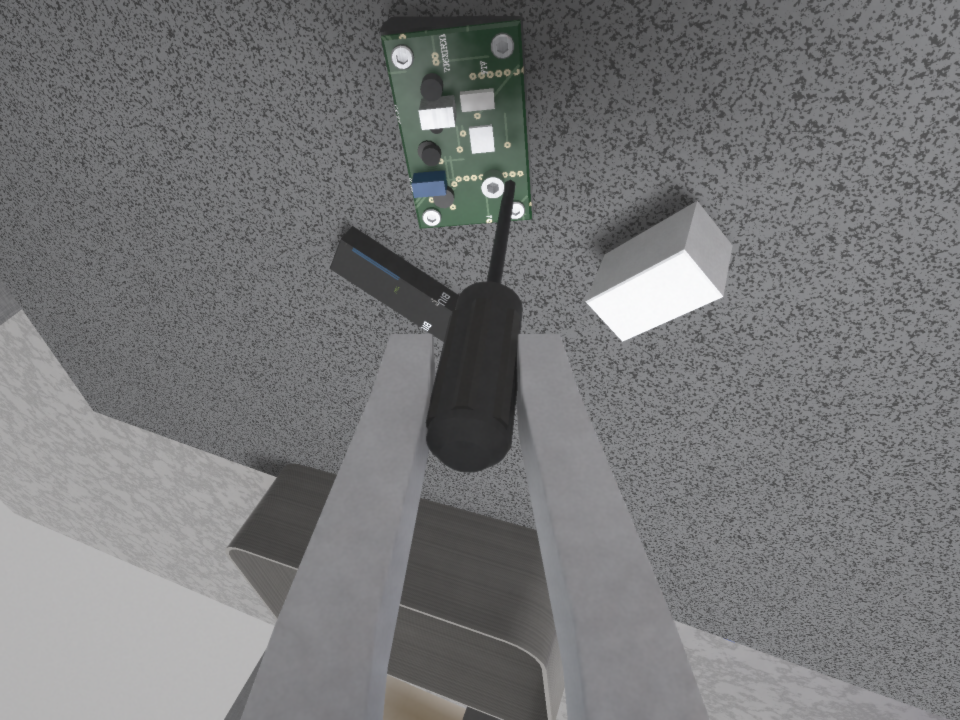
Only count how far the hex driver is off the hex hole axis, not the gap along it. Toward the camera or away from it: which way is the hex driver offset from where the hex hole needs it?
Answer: Toward
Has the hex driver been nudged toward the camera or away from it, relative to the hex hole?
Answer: Toward it
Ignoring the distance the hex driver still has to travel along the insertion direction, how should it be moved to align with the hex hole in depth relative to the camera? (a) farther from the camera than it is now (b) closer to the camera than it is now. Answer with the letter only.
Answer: a
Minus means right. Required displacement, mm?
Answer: 5.4 mm
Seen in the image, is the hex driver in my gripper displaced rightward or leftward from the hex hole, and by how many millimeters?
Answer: Rightward, 5.4 mm
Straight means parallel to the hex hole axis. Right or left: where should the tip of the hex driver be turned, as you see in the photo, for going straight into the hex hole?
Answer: left
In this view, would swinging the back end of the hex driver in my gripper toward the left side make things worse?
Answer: Yes
